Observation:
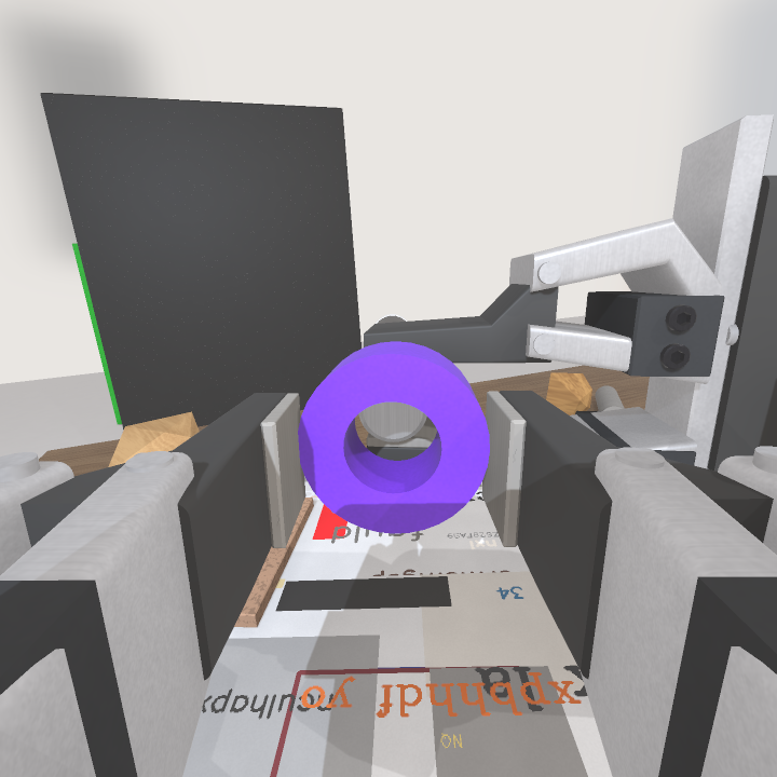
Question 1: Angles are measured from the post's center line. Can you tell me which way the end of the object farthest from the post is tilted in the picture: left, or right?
Left
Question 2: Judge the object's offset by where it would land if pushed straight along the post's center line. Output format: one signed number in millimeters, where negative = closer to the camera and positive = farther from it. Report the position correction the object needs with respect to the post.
-2.2
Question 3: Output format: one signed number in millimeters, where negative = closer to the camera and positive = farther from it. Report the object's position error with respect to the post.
2.2
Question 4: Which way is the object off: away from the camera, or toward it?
away
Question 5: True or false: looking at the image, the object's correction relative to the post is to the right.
False
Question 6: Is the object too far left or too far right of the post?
right
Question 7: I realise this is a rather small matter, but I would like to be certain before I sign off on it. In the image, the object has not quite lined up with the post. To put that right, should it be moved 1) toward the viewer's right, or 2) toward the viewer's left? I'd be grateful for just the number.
2
